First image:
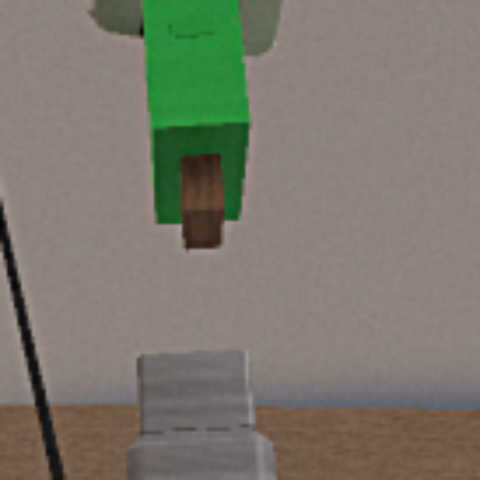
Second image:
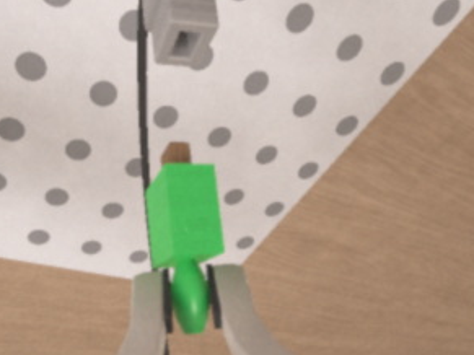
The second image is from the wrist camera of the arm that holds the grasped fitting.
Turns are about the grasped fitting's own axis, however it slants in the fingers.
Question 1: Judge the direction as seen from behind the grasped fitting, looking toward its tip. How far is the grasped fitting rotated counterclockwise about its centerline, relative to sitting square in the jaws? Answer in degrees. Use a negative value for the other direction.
-17
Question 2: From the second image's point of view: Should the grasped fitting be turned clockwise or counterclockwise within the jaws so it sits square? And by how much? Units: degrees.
counterclockwise, 17°
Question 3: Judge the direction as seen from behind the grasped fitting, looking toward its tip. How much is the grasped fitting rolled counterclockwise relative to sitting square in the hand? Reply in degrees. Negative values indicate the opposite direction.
-17
